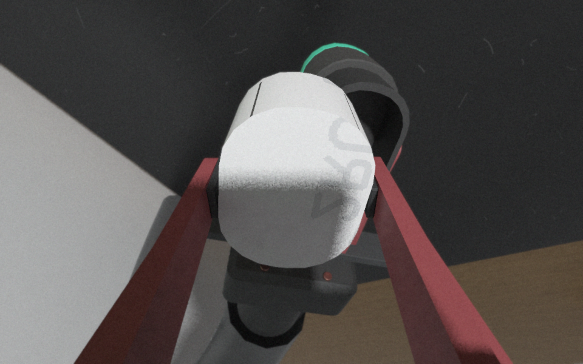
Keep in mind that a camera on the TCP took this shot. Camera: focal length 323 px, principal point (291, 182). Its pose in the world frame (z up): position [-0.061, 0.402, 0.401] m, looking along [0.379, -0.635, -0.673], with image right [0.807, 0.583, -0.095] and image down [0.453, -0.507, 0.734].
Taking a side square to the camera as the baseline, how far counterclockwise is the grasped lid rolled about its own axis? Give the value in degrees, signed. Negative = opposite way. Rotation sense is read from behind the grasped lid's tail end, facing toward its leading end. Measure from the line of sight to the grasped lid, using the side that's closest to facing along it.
-8
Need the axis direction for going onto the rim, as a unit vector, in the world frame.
[0.06, -0.29, -0.95]
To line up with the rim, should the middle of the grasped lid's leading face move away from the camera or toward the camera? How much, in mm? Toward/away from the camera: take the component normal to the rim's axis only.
9.4 mm away
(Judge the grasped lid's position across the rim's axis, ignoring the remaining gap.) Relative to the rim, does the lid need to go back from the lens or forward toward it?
Back from the lens, 9.4 mm.
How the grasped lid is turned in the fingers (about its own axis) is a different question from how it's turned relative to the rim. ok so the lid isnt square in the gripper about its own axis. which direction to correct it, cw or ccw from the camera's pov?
ccw
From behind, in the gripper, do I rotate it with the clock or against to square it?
against
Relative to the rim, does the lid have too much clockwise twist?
No.
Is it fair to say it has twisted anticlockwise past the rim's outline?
Yes
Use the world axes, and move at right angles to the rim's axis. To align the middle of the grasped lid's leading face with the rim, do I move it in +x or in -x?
+x
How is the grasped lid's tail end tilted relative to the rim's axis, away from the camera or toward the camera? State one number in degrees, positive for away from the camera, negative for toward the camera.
1
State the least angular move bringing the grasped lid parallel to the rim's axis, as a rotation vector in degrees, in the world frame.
[-3, 1, 0]
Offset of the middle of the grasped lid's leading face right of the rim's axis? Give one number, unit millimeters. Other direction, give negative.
-20.8
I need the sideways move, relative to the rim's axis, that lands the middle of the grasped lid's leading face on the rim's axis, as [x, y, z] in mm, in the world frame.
[19.9, 10.8, -2.0]
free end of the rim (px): (355, 145)
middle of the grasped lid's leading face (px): (292, 148)
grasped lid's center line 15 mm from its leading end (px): (292, 172)
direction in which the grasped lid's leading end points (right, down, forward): [0.00, -0.55, 0.84]
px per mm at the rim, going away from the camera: 2.5
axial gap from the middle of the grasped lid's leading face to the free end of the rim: 8.3 mm
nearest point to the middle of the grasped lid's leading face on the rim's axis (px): (360, 155)
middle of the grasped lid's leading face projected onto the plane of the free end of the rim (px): (292, 138)
